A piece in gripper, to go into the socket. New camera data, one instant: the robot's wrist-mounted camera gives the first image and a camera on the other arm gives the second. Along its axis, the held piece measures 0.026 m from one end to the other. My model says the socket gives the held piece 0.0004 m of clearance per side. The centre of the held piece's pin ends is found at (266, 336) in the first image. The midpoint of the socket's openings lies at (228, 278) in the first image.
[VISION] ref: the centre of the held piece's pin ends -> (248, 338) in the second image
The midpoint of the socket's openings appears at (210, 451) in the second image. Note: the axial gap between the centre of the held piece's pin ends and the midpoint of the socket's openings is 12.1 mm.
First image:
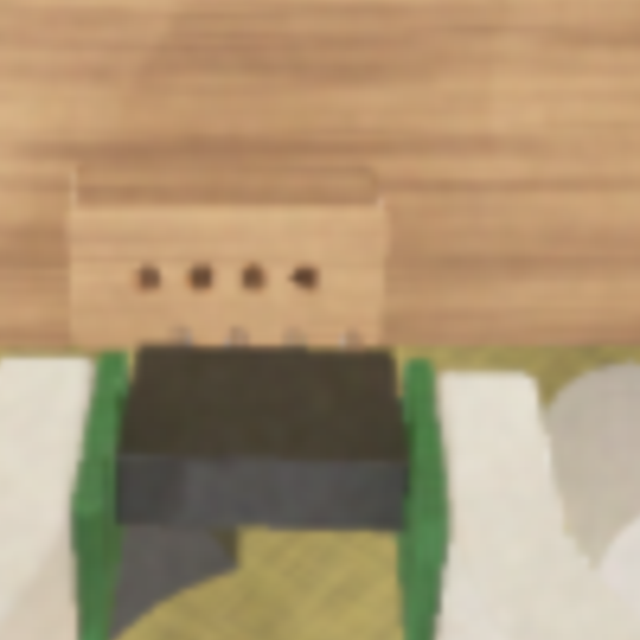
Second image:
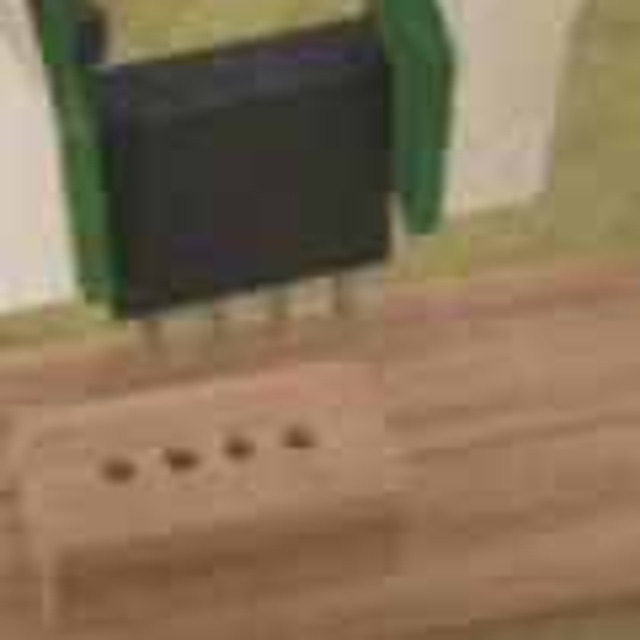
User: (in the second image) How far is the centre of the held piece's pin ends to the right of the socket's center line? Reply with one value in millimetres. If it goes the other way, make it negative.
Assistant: 2.8

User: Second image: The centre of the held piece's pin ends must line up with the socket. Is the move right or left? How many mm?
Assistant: Left, 2.8 mm

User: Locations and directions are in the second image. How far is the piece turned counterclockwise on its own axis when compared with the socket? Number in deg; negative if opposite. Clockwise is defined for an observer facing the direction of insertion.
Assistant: 0

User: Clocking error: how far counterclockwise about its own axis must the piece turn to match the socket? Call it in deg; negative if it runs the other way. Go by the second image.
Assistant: 0

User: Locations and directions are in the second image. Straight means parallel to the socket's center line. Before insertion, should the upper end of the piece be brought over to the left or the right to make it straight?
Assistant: right

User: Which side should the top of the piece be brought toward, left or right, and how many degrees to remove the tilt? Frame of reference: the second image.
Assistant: Right, 4°

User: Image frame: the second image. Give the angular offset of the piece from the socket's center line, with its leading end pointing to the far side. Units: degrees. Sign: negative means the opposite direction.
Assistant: 0
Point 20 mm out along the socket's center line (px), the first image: (236, 383)
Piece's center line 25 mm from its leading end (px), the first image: (261, 492)
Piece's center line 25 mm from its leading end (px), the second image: (230, 75)
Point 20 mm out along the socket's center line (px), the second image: (213, 271)
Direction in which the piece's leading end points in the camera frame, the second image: [0.06, 0.55, 0.83]
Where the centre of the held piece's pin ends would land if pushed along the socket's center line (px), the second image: (244, 443)
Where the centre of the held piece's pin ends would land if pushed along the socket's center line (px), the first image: (258, 276)
